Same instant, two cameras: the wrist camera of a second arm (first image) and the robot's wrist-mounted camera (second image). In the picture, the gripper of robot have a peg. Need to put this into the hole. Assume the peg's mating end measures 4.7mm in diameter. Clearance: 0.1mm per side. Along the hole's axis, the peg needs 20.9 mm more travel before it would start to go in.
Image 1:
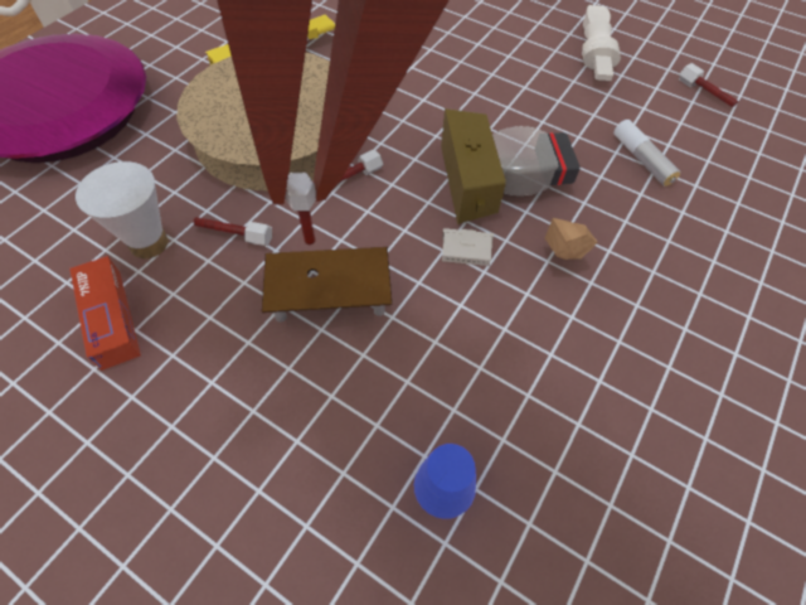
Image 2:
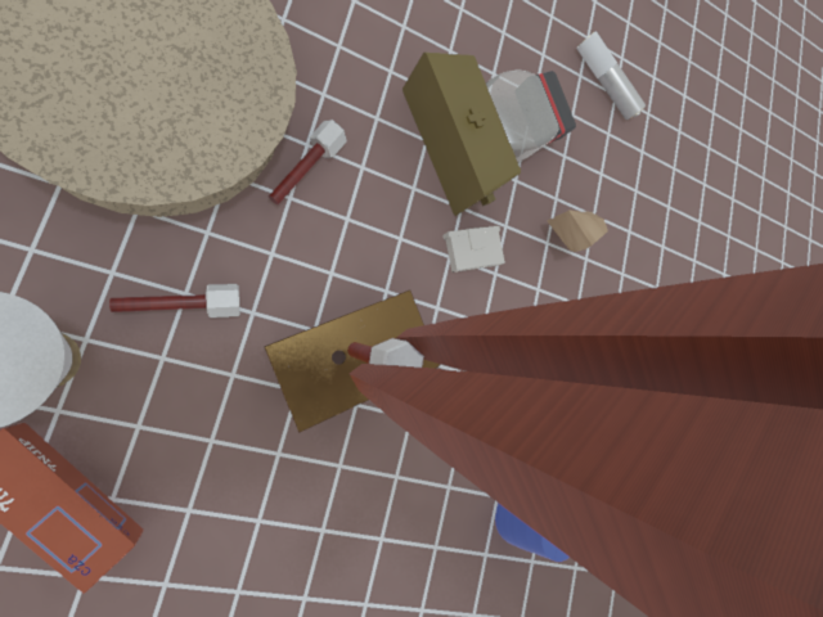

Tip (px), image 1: (309,240)
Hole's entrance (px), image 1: (312,273)
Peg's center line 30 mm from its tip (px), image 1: (300,196)
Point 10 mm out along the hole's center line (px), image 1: (309,259)
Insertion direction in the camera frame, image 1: [-0.02, 0.53, 0.85]
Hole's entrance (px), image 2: (338,357)
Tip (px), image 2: (355,349)
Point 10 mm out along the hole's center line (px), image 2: (344,357)
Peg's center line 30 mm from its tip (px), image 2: (391,361)
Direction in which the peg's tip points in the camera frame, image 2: [-0.40, -0.01, 0.91]
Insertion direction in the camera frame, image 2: [-0.35, 0.10, 0.93]
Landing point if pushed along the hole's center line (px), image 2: (341,350)
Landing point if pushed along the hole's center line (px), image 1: (315,269)
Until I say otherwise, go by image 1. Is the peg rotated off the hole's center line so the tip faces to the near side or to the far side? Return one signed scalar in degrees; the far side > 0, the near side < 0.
8
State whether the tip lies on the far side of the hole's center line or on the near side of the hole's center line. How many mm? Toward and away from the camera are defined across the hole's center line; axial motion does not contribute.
Far side, 1.4 mm
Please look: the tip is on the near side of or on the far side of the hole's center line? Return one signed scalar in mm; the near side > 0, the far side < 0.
-1.4
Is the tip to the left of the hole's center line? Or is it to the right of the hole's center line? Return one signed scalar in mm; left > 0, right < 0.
-1.8
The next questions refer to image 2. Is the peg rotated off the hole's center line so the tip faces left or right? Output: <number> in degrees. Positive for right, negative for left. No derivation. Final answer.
-4
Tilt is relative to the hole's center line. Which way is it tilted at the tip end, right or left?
left
